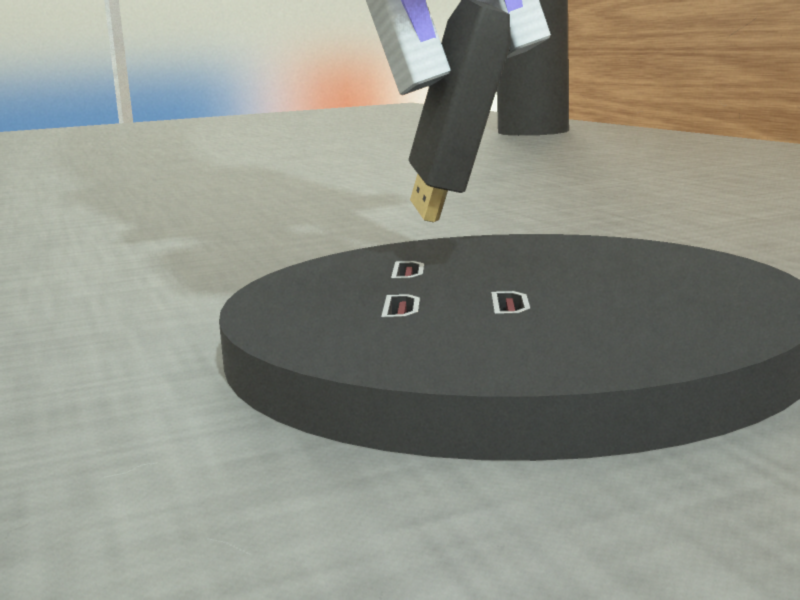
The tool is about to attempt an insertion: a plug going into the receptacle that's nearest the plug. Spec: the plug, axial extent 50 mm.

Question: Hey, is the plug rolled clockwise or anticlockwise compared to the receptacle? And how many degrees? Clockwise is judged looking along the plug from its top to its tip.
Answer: 17° anticlockwise

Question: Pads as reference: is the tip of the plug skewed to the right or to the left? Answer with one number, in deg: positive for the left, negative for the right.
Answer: 30

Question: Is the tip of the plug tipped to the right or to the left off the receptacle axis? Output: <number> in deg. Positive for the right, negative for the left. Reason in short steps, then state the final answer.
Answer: Tip at (425, 212)
30 mm back along its center line: (460, 91)
If it were straight, that would be at (420, 84)
The difference has a component of 39.9 px to the right
At about 4.33 px/mm, that's 39.9 / 4.33 = 9.2 mm
Its top leans asin(9.2 / 30) = 18° that way, so its tip points to the left
Answer: -18

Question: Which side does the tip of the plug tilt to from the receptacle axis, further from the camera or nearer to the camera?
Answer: Further

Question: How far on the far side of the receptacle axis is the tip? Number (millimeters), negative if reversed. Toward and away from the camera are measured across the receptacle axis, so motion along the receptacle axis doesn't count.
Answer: -1.5
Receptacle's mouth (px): (408, 269)
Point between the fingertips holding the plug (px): (474, 67)
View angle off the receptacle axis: 77°
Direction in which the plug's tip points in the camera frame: [-0.26, 0.89, 0.37]

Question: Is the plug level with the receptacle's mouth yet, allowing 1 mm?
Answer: No
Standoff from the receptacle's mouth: 14.3 mm
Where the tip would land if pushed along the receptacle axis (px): (427, 269)
